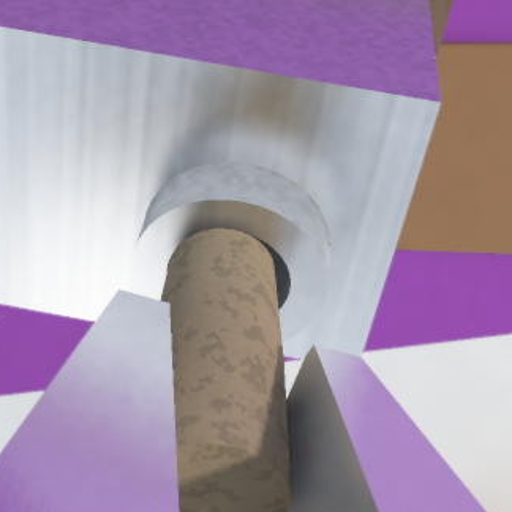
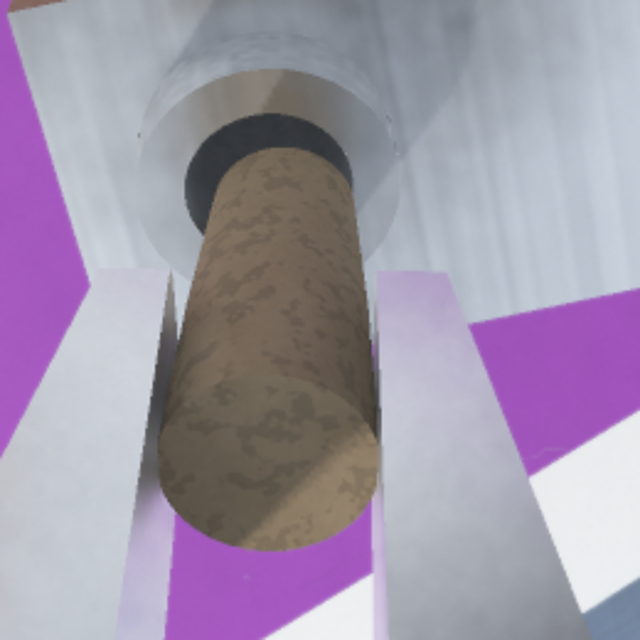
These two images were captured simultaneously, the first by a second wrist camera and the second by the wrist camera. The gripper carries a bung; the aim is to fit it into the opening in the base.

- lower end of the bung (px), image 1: (221, 270)
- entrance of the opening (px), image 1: (228, 279)
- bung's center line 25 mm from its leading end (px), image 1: (209, 457)
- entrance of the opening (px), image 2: (269, 189)
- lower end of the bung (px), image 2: (284, 208)
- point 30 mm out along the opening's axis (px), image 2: (286, 437)
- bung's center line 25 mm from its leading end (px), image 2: (270, 419)
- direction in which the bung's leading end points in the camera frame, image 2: [0.00, -0.39, 0.92]
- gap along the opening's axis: 0.6 mm
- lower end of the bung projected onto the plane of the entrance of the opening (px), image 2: (283, 204)
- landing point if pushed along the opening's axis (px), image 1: (222, 266)
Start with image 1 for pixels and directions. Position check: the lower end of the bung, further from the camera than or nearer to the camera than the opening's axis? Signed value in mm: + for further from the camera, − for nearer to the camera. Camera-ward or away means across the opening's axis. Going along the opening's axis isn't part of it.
-1.7
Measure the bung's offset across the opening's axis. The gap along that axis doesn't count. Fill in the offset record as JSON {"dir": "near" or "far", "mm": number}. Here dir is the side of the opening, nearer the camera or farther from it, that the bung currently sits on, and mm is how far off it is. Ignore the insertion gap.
{"dir": "near", "mm": 1.7}
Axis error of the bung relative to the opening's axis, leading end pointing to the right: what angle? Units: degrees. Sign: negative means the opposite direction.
-5
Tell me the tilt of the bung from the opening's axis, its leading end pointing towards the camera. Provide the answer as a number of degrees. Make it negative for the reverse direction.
-1
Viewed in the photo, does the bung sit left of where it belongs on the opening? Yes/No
Yes
